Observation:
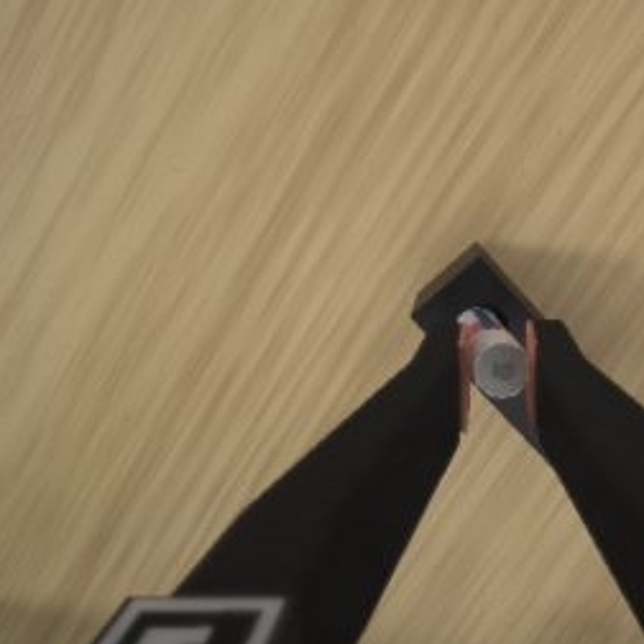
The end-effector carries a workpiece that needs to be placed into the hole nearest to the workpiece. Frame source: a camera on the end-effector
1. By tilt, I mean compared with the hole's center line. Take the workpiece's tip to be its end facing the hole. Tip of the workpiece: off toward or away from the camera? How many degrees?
Away, 3.5°

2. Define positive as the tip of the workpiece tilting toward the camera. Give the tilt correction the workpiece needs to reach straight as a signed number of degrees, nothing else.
3.5

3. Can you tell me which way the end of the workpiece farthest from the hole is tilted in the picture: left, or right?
Right

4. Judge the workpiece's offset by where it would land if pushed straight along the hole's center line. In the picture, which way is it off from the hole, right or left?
left

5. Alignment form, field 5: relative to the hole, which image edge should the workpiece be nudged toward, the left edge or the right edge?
Right edge

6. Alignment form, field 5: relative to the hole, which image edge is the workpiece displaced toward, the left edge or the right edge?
Left edge
